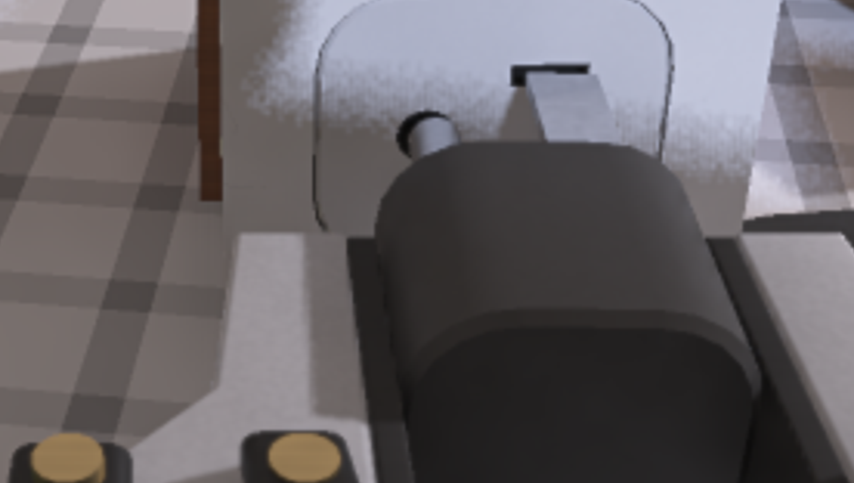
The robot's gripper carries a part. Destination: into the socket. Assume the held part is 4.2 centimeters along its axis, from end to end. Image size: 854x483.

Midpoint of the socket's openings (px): (489, 135)
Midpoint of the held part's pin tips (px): (497, 137)
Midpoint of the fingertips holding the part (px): (532, 293)
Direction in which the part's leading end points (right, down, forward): [0.02, -0.50, 0.87]
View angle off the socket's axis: 32.9°
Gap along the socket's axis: 1.4 mm
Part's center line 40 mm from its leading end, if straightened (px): (580, 429)
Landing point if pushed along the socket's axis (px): (495, 129)

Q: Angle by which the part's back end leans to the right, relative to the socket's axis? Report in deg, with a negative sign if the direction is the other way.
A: -0.9

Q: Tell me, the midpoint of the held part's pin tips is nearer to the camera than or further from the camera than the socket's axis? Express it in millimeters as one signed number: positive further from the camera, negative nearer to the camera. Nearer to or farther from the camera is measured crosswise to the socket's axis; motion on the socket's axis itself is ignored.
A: -0.4

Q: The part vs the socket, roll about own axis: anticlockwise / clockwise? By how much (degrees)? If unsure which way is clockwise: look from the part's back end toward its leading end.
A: Clockwise, 1.1°
